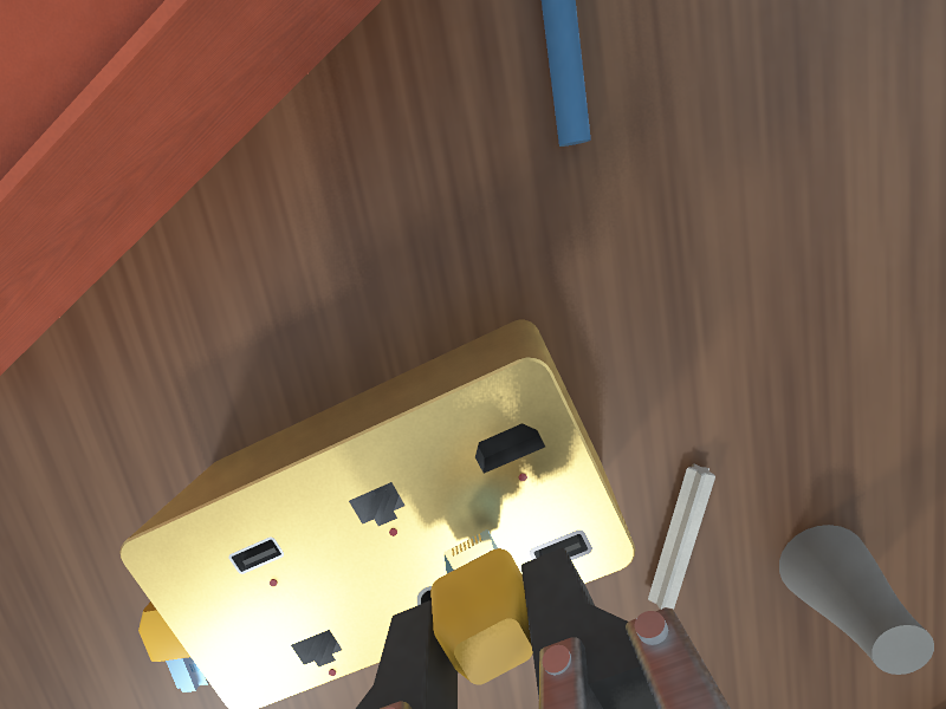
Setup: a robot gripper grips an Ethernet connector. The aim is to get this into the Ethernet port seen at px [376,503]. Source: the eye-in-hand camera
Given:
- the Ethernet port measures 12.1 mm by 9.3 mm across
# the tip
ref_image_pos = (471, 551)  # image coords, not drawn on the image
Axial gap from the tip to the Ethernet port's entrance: 5.3 mm
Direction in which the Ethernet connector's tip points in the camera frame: [-0.12, -0.18, 0.98]
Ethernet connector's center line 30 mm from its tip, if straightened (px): (463, 648)

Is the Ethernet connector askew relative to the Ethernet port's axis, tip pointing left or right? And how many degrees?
Left, 8.2°

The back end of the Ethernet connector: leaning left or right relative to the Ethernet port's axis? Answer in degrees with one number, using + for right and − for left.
+8.2
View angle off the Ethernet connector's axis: 30.6°

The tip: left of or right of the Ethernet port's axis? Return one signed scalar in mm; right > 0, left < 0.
+24.8

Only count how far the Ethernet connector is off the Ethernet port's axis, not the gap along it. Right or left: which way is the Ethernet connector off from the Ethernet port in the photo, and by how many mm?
Right, 24.8 mm

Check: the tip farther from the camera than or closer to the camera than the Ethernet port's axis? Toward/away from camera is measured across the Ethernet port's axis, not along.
Farther

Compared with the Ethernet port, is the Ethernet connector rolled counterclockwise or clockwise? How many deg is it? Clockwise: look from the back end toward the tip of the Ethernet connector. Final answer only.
Counterclockwise, 0.2°
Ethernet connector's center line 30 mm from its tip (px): (490, 637)

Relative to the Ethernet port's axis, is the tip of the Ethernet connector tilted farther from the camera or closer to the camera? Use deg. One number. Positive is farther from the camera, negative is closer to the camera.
+6.3
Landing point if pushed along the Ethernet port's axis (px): (472, 538)
